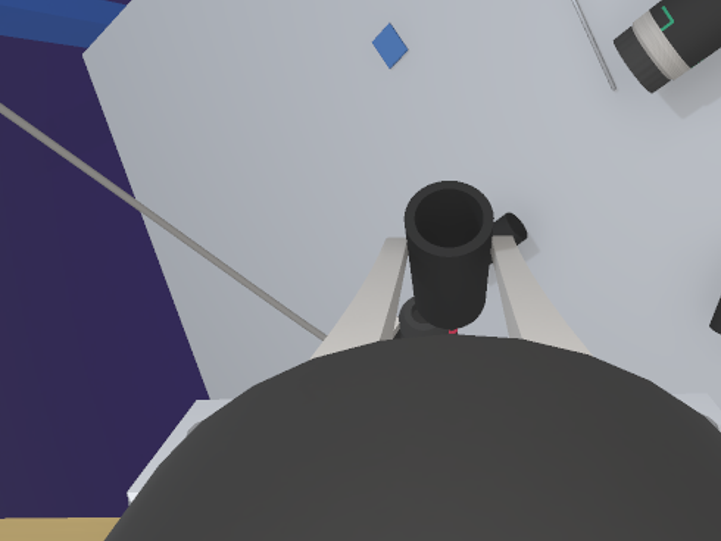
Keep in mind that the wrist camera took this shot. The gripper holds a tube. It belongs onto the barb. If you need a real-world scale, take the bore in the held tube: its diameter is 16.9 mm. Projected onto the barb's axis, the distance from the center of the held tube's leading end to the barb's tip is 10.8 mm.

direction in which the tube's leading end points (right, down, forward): [0.01, 0.51, 0.86]
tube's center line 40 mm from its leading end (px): (449, 229)
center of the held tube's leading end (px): (450, 296)
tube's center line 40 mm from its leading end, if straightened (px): (453, 225)
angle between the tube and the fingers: 45°

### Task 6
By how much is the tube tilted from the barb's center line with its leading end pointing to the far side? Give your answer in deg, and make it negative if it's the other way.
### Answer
2

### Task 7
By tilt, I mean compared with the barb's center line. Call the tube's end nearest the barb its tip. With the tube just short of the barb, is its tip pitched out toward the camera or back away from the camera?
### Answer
Back away from the camera
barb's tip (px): (423, 311)
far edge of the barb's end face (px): (424, 293)
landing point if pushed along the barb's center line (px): (449, 311)
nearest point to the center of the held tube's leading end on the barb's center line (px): (423, 296)
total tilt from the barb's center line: 2°
